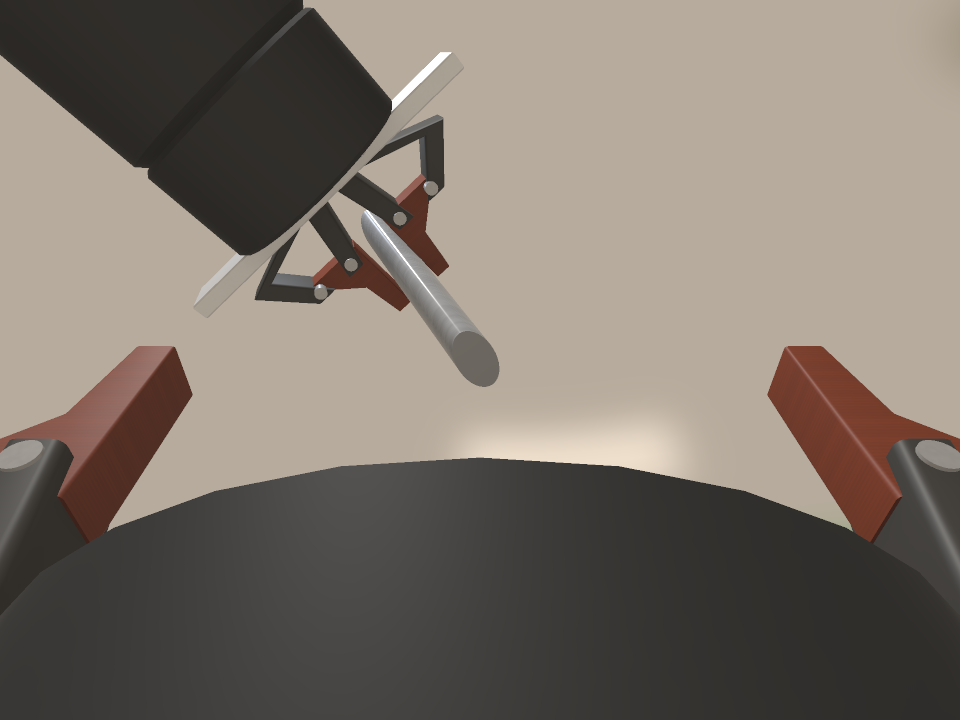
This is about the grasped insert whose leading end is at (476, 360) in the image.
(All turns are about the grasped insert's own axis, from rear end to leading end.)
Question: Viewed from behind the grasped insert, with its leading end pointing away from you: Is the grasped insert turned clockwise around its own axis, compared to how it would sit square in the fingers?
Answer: No

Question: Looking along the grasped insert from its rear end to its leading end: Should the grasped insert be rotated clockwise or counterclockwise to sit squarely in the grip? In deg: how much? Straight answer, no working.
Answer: Clockwise, 11°

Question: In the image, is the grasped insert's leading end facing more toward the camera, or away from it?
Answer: Toward
